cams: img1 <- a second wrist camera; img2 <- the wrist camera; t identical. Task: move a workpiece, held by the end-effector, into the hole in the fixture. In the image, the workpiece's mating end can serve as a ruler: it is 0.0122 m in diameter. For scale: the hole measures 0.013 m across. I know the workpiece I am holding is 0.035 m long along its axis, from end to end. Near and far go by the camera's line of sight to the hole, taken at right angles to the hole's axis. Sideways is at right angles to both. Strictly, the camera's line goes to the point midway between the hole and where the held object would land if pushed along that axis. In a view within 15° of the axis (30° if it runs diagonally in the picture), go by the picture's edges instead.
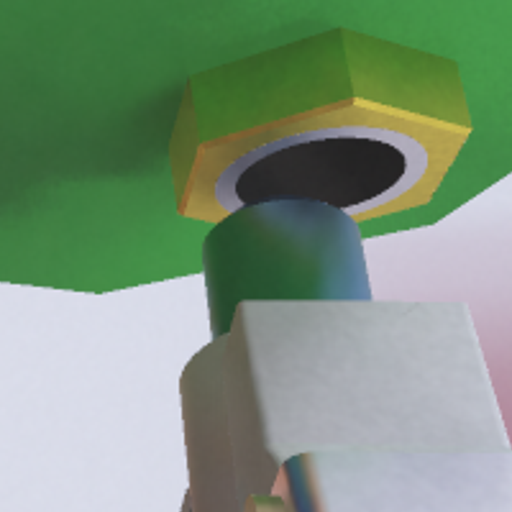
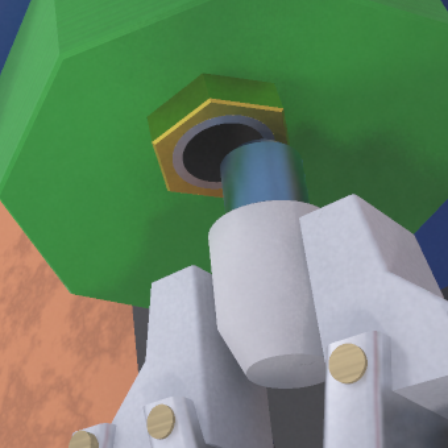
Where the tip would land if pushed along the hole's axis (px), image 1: x=273, y=203
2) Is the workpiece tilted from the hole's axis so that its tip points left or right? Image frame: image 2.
Right
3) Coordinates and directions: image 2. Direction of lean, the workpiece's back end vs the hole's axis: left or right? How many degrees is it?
Left, 7 deg
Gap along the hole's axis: 2.1 mm
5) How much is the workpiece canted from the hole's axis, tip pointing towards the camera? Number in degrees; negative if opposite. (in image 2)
8
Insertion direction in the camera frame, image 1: [-0.03, -0.89, 0.45]
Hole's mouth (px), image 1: x=319, y=177
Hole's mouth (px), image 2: x=223, y=153
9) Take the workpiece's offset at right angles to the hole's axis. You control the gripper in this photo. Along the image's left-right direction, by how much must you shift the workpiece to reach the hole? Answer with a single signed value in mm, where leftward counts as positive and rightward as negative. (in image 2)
+5.0 mm
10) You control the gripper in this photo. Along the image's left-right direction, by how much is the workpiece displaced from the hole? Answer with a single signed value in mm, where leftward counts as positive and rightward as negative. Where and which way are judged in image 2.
-5.0 mm
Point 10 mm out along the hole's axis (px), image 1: x=341, y=294
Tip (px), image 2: x=259, y=155
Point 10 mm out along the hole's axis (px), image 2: x=236, y=199
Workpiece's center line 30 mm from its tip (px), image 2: x=285, y=335
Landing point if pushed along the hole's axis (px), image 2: x=256, y=146
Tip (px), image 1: x=277, y=227
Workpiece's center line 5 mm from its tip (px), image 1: x=285, y=279
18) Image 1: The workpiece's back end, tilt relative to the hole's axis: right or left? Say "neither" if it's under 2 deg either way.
neither
